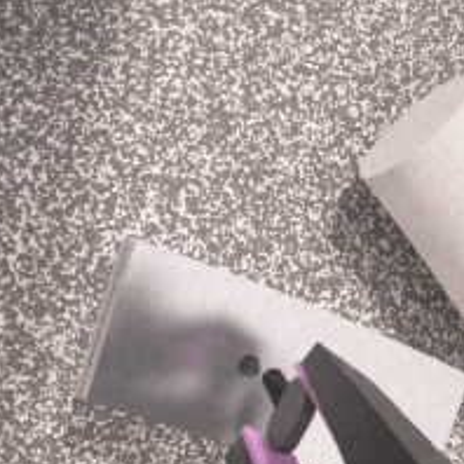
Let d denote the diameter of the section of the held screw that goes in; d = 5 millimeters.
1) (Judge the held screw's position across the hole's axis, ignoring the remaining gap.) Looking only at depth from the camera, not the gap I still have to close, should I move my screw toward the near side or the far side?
Toward the near side.
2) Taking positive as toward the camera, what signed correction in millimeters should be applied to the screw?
+3.2 mm
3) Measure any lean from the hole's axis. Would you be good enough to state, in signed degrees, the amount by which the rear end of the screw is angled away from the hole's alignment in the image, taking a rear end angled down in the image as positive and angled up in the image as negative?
+18.3°
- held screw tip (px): (273, 377)
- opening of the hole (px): (249, 366)
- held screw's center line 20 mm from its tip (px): (296, 426)
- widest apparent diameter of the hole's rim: 24 px
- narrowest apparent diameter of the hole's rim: 22 px
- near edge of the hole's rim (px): (239, 361)
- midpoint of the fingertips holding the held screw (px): (294, 411)
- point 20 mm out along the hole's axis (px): (288, 385)
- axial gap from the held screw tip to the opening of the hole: 6.2 mm
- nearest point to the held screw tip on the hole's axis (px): (260, 371)
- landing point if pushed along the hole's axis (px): (261, 372)
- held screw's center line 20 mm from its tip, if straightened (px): (316, 398)
